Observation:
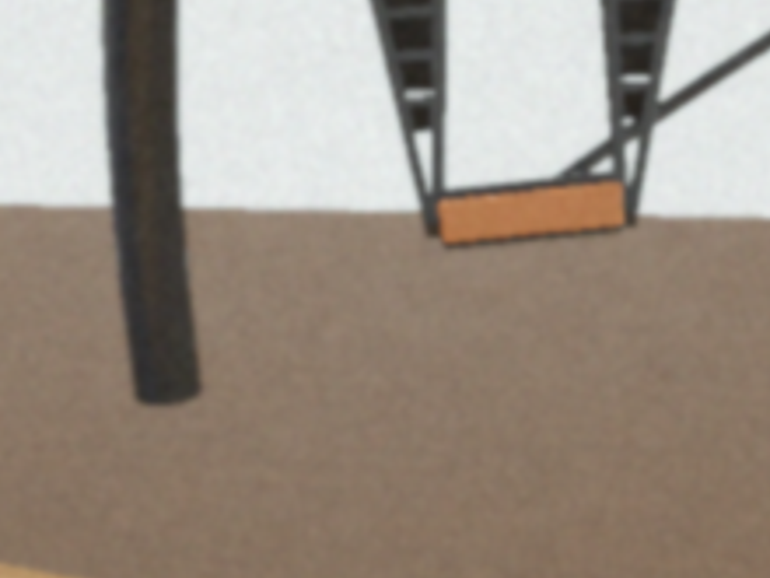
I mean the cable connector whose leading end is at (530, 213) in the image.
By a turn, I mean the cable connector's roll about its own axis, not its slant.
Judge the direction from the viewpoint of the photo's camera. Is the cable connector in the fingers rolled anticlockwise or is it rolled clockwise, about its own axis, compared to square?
anticlockwise
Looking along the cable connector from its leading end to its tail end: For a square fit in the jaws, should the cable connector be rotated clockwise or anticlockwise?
clockwise
